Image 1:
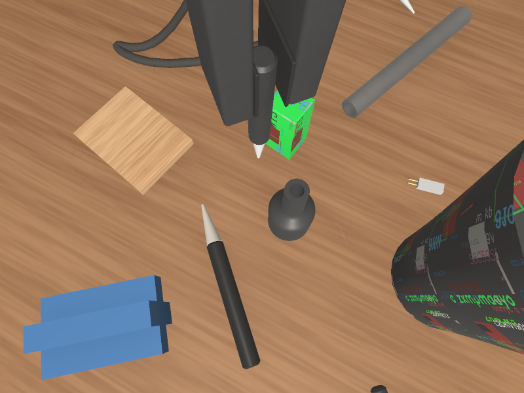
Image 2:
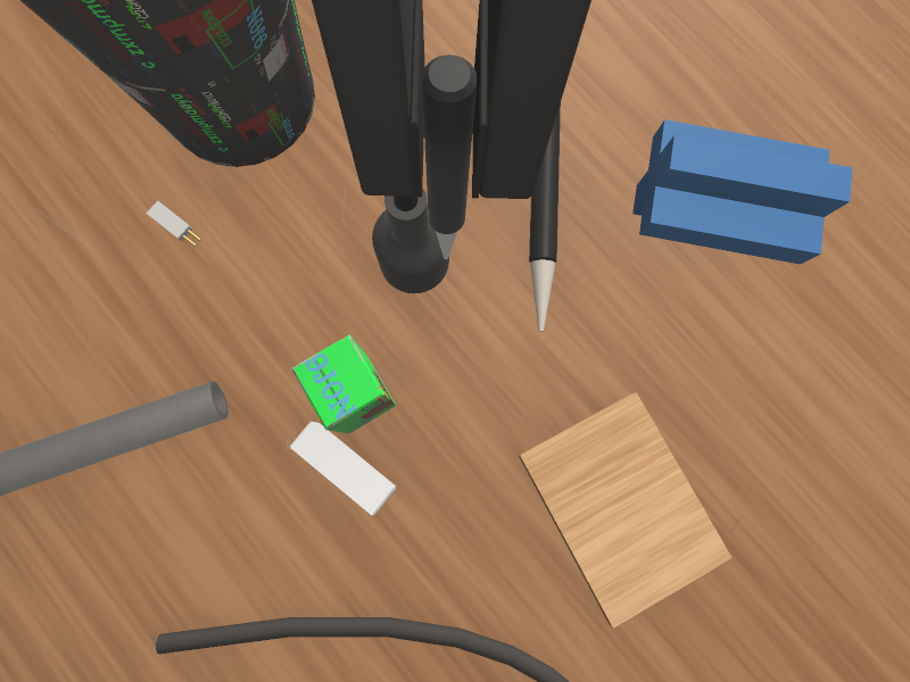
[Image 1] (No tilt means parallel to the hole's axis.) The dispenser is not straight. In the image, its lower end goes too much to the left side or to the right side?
left
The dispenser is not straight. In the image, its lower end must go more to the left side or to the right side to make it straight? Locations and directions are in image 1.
right
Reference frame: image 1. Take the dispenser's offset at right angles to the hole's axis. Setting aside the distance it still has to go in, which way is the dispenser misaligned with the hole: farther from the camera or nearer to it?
Farther
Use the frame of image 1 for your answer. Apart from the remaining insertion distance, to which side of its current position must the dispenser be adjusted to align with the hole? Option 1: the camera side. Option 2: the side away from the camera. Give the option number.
1
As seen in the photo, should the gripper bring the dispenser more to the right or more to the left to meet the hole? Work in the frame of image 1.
It should bring it more to the right.
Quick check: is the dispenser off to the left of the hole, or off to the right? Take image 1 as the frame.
It's off to the left.
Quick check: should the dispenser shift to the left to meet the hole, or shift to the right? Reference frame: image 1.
It should shift to the right.
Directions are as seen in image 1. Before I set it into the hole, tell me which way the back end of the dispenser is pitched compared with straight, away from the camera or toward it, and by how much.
Toward the camera by 4°
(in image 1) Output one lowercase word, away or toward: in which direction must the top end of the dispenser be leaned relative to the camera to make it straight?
away
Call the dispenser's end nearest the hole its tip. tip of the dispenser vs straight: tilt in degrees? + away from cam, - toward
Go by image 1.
+4°
